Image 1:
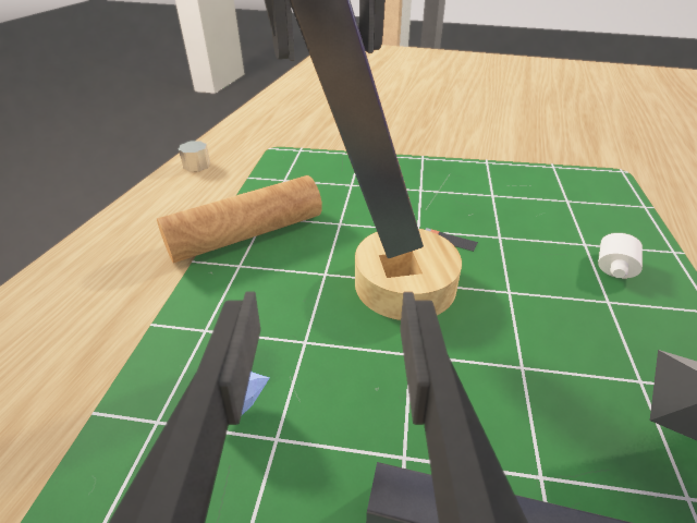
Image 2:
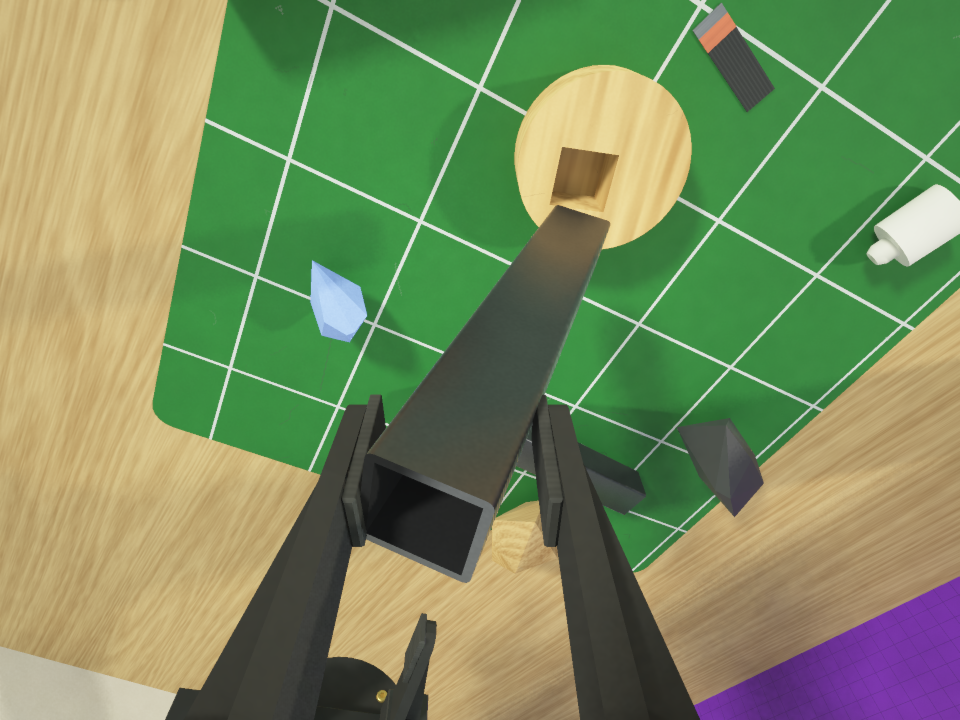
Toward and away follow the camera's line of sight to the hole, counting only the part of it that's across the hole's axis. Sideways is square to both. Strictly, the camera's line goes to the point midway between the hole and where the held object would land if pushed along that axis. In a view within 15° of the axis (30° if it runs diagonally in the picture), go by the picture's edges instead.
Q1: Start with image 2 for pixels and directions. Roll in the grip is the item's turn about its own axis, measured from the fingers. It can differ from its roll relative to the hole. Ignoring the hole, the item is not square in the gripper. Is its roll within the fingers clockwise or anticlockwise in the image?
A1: Clockwise

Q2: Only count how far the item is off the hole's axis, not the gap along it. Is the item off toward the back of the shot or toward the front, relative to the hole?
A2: Toward the back

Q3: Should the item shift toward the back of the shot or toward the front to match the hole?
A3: Toward the front

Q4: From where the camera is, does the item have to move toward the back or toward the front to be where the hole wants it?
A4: front

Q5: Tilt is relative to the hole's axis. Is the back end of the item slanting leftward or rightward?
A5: It slants leftward.

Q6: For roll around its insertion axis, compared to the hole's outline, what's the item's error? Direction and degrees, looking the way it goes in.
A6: Clockwise 4.0°

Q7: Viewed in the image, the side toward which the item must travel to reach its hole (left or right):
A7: Right

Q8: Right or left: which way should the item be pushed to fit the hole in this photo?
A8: It should be pushed to the right.

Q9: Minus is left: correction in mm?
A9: 11.8 mm

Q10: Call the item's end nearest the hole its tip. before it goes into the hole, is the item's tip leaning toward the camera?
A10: no

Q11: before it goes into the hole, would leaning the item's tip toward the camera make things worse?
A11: no
